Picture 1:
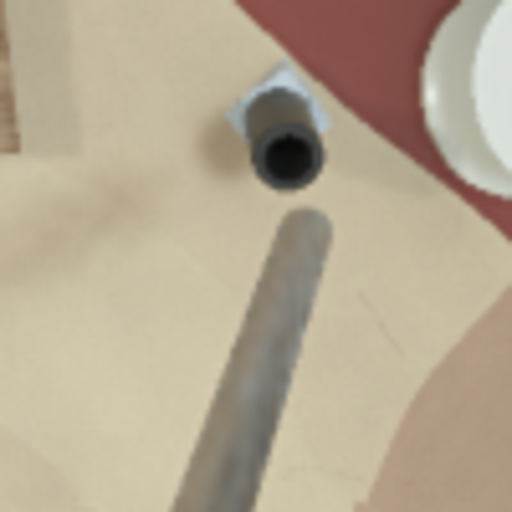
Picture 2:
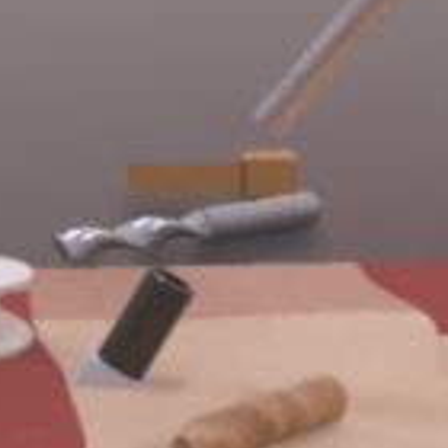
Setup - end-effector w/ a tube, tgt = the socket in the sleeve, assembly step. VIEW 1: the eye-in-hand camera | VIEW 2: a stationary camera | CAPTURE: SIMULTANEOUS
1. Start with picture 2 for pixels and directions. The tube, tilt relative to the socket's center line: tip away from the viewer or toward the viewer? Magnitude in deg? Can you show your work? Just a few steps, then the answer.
If it were straight, the tube would be seen about 81° from end-on
It's seen about 75° from end-on
Its back end leans 81 - 75 = 6° toward the viewer, so its tip points away from the viewer
=> 6 degrees away
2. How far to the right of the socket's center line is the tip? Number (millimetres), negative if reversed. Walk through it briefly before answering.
Tip at [268, 124], socket at [173, 278]
Gap along the axis ≈ 36.1 mm
Pushed straight in, it lands at [173, 280]
Its miss has a component of 1.1 px to the right
Scale that way ≈ 5.03 px/mm
Offset = 1.1 / 5.03 = 0.2 mm
=> 0.2
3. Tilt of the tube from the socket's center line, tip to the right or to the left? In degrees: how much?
9 degrees left
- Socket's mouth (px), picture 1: [288, 158]
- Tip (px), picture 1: [305, 232]
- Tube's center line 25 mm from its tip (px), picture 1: [283, 299]
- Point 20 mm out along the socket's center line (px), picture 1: [300, 199]
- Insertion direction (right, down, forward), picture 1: [0.07, -0.37, 0.93]
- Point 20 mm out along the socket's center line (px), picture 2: [225, 193]
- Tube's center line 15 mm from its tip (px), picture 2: [318, 66]
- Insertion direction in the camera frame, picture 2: [-0.46, 0.82, 0.34]
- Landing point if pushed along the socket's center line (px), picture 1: [283, 153]
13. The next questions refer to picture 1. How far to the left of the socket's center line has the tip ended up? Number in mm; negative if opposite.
0.5
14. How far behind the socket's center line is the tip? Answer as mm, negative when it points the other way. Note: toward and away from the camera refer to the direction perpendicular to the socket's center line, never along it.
-0.9
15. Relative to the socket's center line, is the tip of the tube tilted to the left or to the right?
Right
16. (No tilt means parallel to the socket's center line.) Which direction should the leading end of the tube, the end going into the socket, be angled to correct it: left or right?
left
